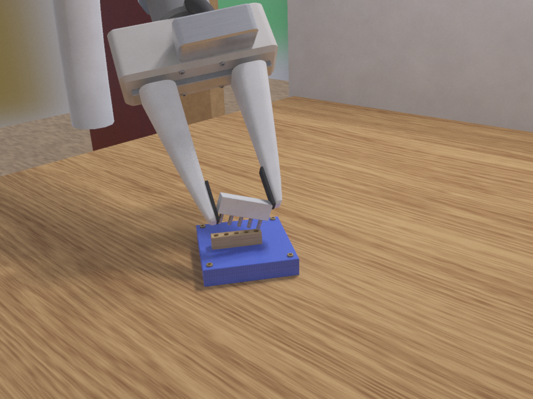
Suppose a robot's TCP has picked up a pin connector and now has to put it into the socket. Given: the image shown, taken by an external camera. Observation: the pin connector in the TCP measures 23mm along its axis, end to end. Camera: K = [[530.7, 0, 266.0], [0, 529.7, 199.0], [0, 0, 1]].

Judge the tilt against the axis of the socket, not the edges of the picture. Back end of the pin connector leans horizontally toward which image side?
Right
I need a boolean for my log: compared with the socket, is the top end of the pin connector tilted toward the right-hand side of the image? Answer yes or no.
yes
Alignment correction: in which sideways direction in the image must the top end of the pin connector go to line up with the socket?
Left
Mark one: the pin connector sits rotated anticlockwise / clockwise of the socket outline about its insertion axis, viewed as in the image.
anticlockwise
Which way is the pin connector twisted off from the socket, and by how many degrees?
Counterclockwise, 5°
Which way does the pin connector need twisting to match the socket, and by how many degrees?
Clockwise, 5°
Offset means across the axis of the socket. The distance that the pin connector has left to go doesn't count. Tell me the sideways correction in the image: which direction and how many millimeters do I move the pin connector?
Left, 2.5 mm
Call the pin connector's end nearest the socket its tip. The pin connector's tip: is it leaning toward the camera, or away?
toward
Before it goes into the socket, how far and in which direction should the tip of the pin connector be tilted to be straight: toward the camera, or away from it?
3° away from the camera
